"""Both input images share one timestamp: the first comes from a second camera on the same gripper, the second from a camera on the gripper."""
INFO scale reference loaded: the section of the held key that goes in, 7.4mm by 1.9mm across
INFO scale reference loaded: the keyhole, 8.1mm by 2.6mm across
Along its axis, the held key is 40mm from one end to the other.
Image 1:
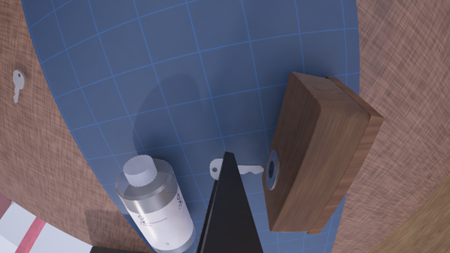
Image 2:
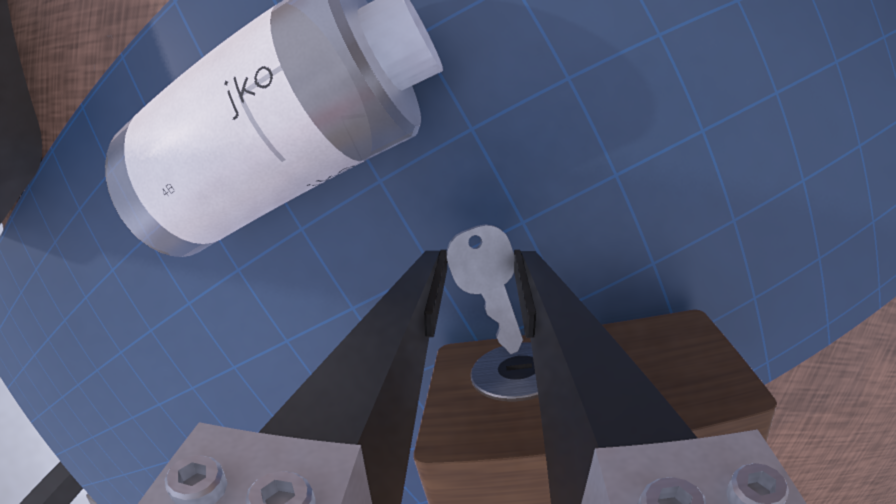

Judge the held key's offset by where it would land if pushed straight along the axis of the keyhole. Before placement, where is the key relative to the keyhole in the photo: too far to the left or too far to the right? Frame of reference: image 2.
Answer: It's too far to the left.
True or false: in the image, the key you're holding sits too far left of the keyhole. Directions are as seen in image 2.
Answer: True
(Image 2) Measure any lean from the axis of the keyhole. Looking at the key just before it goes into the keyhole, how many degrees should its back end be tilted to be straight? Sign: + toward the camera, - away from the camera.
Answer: +5.2°
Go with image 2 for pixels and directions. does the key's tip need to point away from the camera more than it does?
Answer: yes
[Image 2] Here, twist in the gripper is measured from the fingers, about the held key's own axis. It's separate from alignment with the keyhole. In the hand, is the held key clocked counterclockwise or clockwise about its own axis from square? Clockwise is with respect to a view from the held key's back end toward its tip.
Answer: counterclockwise
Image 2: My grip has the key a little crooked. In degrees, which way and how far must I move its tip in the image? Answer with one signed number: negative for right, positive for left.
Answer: 10.4°
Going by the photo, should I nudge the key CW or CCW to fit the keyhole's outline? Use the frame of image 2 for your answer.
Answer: Nudge it 12.8° CW.
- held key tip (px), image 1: (263, 169)
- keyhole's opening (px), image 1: (271, 169)
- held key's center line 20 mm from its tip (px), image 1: (236, 169)
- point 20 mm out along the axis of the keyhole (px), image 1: (244, 167)
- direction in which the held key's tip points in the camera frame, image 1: [0.99, 0.00, -0.12]
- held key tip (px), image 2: (513, 351)
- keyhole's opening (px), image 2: (519, 367)
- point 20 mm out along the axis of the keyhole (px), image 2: (511, 310)
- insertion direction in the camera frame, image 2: [0.18, 0.94, 0.31]
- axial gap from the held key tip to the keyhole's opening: 5.5 mm
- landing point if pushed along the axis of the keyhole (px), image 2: (515, 366)
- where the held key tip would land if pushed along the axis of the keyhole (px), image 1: (270, 170)
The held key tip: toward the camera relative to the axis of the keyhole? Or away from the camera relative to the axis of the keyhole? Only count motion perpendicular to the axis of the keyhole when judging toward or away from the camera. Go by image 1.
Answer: away
